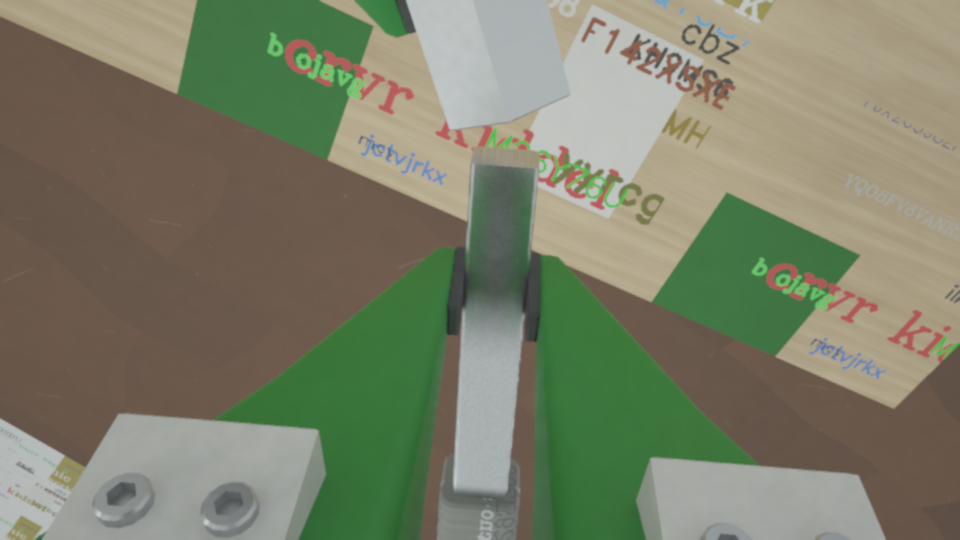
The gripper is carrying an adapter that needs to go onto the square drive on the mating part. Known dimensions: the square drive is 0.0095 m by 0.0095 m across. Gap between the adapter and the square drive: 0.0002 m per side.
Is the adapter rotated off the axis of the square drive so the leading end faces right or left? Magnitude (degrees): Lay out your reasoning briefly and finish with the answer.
Leading end at (510, 105)
10 mm back along its center line: (490, 37)
If it were straight, that would be at (515, 34)
The difference has a component of 24.9 px left
At about 7.05 px/mm, that's 24.9 / 7.05 = 3.5 mm
Its back end leans asin(3.5 / 10) = 20° that way, so its leading end points right
Final answer: 20° right
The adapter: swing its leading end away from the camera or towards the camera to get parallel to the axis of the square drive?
towards
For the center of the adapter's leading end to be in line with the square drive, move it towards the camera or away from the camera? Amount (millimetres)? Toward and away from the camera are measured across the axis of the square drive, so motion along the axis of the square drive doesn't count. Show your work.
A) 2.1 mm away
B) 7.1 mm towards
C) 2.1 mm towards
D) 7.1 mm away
Leading end at (510, 105), square drive at (505, 156)
Gap along the axis ≈ 5.9 mm
Pushed straight on, it lands at (507, 144)
Its miss has a component of 12.5 px away from the camera
Scale that way ≈ 1.76 px/mm
Offset = 12.5 / 1.76 = 7.1 mm
Final answer: B
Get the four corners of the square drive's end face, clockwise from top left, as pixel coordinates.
(474, 146), (538, 150), (539, 168), (470, 163)
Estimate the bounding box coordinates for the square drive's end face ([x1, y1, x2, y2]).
[470, 146, 539, 168]
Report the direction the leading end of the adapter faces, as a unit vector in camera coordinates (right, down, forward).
[0.30, 0.85, 0.42]
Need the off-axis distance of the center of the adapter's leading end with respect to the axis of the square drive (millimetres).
7.1
